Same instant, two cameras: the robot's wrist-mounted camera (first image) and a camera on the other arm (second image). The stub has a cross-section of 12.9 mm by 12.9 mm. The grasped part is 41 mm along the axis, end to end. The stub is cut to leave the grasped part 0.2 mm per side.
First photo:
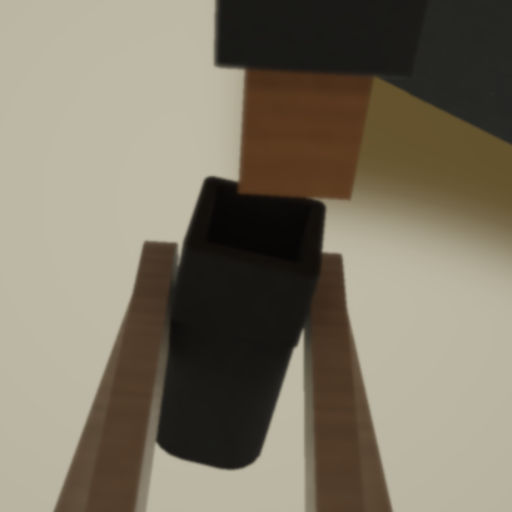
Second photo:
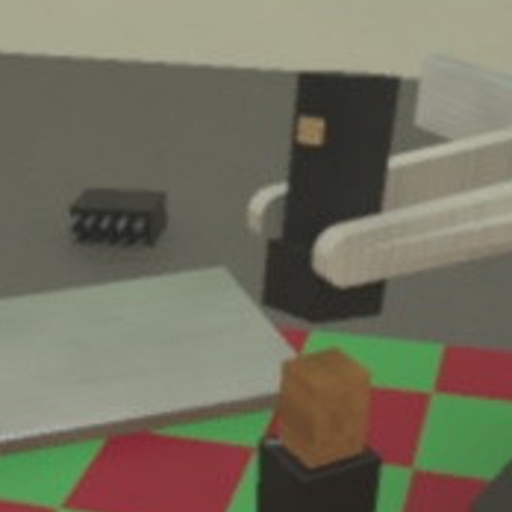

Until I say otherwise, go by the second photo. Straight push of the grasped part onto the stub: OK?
Not yet. Tilt the grasped part's back end 3° left and 11° toward the camera, pivoting on its leading end. Twist it 6° clockwise, as seen from its back end. Move the grasped part 1.9 mm right and 3.0 mm toward the camera. Then guide it straight on.
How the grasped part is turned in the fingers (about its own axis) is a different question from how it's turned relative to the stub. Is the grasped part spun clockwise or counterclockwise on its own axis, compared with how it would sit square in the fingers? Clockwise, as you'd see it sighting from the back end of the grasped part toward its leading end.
Counterclockwise
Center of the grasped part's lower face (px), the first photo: (259, 222)
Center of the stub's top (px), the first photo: (294, 160)
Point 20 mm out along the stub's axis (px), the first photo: (281, 271)
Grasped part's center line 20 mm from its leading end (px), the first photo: (232, 331)
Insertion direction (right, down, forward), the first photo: [0.02, -0.73, -0.68]
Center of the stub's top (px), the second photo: (326, 366)
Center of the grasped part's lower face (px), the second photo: (320, 309)
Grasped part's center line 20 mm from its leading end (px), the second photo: (333, 201)
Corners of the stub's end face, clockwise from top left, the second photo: (281, 360), (335, 346), (372, 372), (315, 388)
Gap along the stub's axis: 10.6 mm
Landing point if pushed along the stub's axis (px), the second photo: (316, 359)
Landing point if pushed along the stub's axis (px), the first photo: (264, 159)
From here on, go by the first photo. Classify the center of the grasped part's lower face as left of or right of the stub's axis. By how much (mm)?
Left, 3.6 mm
